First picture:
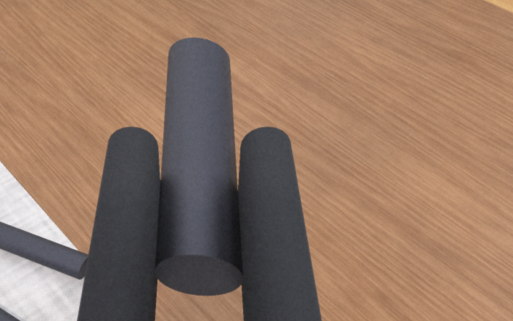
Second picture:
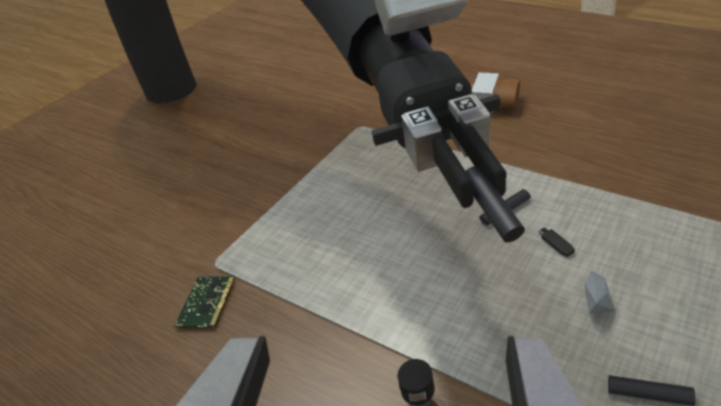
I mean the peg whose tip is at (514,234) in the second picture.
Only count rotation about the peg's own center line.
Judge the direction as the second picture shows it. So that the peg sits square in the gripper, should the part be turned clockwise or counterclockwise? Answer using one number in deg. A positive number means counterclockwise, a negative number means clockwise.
-17.6

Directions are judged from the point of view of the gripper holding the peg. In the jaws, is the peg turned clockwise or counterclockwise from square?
Clockwise
